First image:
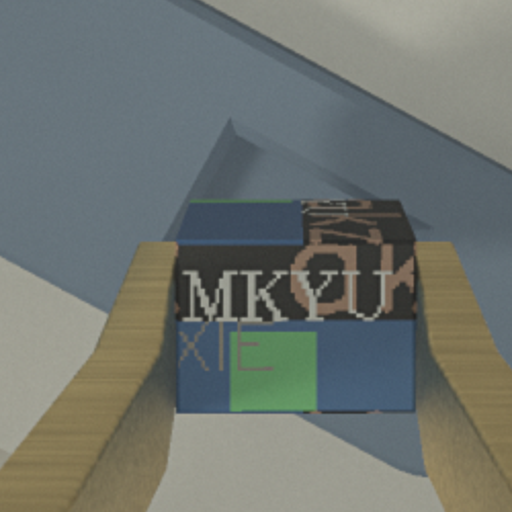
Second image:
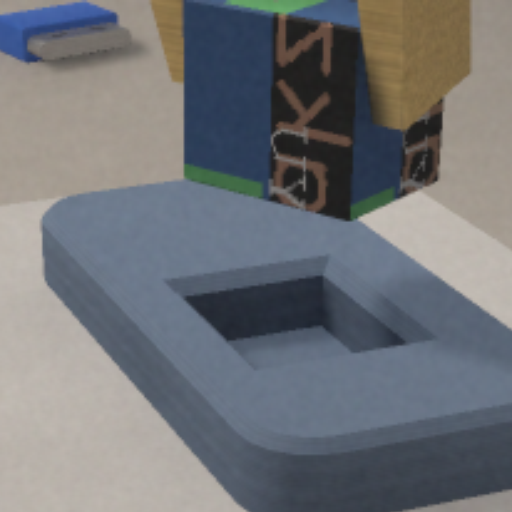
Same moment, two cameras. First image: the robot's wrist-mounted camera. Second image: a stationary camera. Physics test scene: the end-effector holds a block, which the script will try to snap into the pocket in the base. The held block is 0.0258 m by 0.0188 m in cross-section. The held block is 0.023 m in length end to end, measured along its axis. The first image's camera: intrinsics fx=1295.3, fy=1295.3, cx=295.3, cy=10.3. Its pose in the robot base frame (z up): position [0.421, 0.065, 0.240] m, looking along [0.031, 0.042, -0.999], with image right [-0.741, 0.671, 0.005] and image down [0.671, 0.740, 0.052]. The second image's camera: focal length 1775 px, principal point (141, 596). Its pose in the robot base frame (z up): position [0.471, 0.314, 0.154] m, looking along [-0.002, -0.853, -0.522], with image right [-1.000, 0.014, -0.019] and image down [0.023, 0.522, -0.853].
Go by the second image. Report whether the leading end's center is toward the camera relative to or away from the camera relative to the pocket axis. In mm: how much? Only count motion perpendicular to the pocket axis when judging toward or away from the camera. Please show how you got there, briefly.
The second image: leading end at (310, 181), pocket at (295, 308)
The first image: leading end at (295, 273), pocket at (288, 252)
Let g be the gap along the axis, d the offset away from the second image's camera, and s the offset to the right in the second image
s ≈ 1.4 mm
In the second image it looks 15.8 mm out along the axis: 0.93 g + 0.38 d = 15.8
In the first image it looks 2.6 mm out along the axis: 0.23 g - 0.78 d - 0.58 s = 2.6
Solving: g = 16.8 mm, d = 0.6 mm
Answer: away, 0.6 mm

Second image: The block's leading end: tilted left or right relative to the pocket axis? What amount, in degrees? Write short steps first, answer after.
Leading end at (310, 181)
20 mm back along its center line: (315, 19)
If it were straight, that would be at (315, 19)
The difference has a component of 0.1 px left
At about 8.35 px/mm, that's 0.1 / 8.35 = 0.0 mm
Its tail end leans asin(0.0 / 20) = 0° that way
Answer: 0°

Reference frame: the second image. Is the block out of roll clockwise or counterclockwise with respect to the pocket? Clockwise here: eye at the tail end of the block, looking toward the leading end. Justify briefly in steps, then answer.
Across its leading end, its midline runs from (230, 162) to (395, 202)
Matched to the pocket, that would run from (269, 152) to (355, 213)
So it's rolled about 29° counterclockwise
Answer: counterclockwise

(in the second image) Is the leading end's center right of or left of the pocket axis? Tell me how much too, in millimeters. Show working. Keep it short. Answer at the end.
Leading end at (310, 181), pocket at (295, 308)
Gap along the axis ≈ 16.8 mm
Pushed straight in, it lands at (306, 306)
Its miss has a component of 10.9 px right
Scale that way ≈ 7.66 px/mm
Offset = 10.9 / 7.66 = 1.4 mm
Answer: right, 1.4 mm
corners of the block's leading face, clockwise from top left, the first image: (191, 198), (399, 198), (398, 348), (191, 348)
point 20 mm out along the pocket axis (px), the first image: (288, 291)
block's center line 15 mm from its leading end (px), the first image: (295, 307)
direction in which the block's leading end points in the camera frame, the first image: [0.00, -0.05, 1.00]
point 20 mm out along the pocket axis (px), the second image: (299, 158)
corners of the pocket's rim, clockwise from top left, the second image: (182, 283), (323, 261), (417, 335), (263, 361)
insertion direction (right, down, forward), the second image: [0.02, 0.85, 0.52]
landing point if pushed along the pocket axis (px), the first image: (294, 242)

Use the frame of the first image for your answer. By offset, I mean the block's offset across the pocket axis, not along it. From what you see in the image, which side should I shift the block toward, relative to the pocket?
The left
